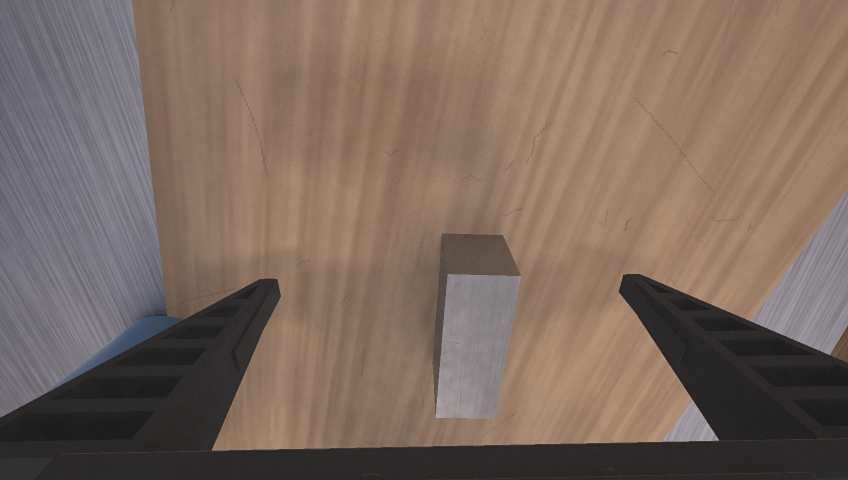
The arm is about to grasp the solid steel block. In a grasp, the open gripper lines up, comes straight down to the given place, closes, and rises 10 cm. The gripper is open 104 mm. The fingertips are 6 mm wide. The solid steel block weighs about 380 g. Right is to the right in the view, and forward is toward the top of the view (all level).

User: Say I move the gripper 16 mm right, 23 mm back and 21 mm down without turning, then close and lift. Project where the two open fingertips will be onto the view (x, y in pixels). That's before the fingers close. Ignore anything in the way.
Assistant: (350, 304) and (623, 301)

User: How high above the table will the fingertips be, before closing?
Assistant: 15 mm

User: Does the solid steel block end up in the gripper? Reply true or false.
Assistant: true
